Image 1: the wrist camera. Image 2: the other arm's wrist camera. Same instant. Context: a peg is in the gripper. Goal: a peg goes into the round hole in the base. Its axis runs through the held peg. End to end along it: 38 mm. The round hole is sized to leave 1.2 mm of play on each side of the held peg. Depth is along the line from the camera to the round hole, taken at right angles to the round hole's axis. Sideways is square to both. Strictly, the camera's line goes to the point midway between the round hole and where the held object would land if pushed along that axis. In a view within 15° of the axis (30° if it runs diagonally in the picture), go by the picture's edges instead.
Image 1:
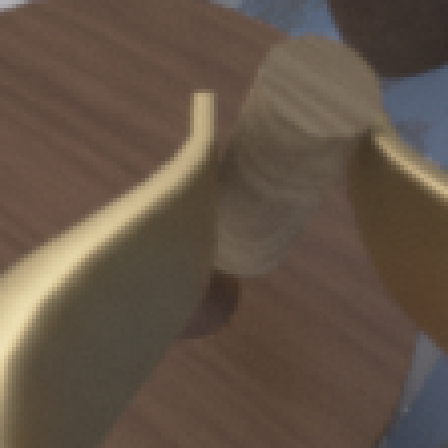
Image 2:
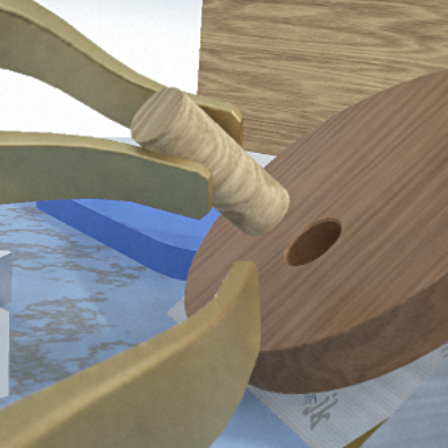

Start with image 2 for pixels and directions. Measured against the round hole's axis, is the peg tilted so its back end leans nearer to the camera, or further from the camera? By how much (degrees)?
nearer, 14°
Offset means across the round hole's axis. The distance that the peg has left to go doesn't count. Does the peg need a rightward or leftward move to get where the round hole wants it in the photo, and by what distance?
Rightward, 5.0 mm
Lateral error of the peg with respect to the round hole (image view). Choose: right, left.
Left
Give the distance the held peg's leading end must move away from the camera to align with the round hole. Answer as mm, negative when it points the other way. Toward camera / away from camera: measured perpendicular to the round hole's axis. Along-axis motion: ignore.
8.2
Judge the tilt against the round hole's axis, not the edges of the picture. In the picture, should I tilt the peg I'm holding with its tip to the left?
Yes
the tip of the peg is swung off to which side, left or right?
right
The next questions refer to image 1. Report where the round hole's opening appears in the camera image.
(187, 289)
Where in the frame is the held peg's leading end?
(241, 231)
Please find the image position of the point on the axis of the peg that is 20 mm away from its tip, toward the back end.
(278, 163)
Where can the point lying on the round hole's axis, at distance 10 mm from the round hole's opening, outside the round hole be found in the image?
(182, 265)
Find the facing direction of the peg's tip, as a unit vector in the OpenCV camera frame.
[-0.21, 0.56, 0.80]
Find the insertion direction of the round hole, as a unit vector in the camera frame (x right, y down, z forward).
[0.07, 0.54, 0.84]
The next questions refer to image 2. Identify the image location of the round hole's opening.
(312, 241)
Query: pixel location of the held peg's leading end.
(264, 211)
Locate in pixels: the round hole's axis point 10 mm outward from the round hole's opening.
(291, 213)
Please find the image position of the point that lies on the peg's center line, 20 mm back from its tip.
(211, 163)
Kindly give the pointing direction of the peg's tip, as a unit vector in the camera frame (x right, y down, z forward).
[0.51, 0.49, 0.71]
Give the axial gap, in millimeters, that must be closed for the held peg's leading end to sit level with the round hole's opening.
18.8 mm
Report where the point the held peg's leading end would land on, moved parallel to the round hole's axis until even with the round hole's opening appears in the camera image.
(305, 265)
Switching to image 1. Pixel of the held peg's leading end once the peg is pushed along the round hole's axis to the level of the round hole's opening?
(245, 279)
